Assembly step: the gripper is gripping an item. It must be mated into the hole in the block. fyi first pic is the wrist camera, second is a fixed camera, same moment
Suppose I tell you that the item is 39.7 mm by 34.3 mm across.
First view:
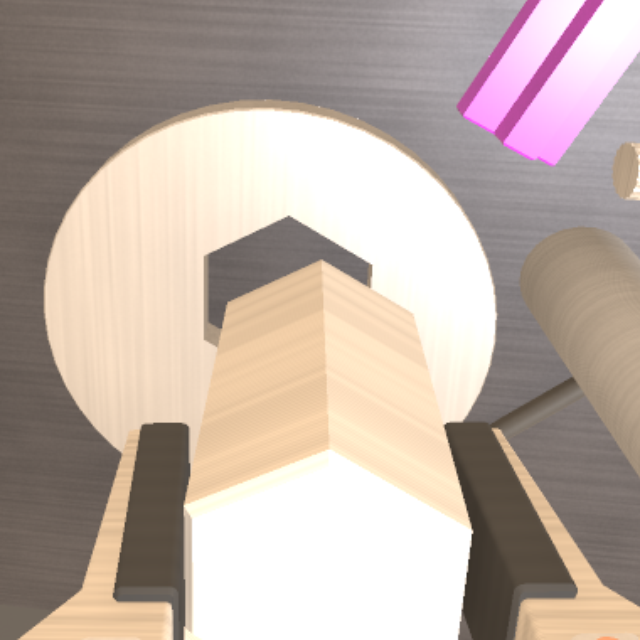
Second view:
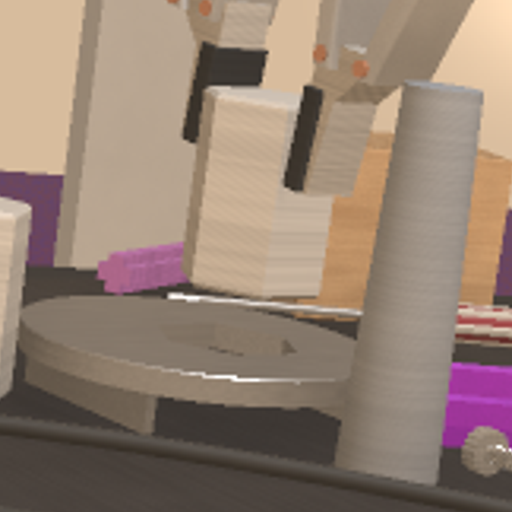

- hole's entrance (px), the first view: [285, 303]
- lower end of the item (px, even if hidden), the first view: [316, 350]
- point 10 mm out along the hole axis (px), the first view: [284, 329]
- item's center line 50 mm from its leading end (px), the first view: [321, 583]
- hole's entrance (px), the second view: [227, 338]
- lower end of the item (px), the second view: [248, 286]
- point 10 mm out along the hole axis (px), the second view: [231, 302]
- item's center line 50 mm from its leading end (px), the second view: [274, 99]
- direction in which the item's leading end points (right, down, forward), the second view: [-0.12, 0.97, 0.21]
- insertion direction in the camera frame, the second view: [-0.11, 0.97, 0.21]
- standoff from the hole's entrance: 15.8 mm
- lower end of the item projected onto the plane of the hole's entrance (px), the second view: [240, 344]
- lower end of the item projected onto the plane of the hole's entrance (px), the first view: [315, 307]

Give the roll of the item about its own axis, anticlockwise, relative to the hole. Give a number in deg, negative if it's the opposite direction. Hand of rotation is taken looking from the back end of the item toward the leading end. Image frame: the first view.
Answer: 0

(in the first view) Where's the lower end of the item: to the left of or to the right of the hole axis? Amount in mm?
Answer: right, 6.4 mm

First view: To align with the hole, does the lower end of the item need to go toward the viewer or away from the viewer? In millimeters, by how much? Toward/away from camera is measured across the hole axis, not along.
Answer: toward, 0.7 mm

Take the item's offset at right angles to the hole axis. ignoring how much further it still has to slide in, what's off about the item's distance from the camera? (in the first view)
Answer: it's too far

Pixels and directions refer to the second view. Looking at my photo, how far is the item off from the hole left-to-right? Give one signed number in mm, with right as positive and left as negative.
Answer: +3.8 mm

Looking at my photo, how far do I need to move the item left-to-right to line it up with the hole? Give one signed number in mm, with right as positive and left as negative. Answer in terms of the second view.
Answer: -3.8 mm

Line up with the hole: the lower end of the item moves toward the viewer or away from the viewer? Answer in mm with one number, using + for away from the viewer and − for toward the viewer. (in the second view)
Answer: 5.2
